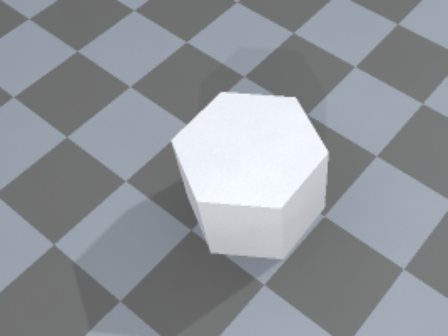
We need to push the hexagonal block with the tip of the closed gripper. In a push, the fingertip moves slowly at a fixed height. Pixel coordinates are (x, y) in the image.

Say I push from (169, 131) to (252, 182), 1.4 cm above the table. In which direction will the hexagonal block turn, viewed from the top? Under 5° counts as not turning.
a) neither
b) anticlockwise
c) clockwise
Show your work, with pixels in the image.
In the image, it goes mostly right.
The center of mass is at (252, 176). Projected to the push's height, it's at (253, 183).
The push's line passes through the center of mass.
Pushing right, through the center of mass, slides it with almost no turn.
Answer: a
